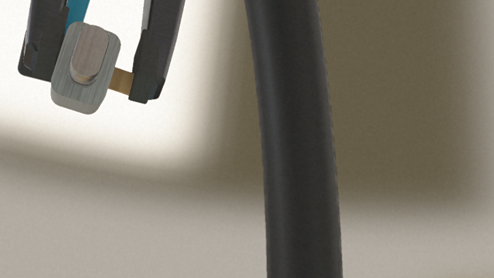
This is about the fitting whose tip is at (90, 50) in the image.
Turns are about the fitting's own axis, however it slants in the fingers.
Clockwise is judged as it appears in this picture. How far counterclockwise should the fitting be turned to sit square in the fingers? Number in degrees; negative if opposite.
5
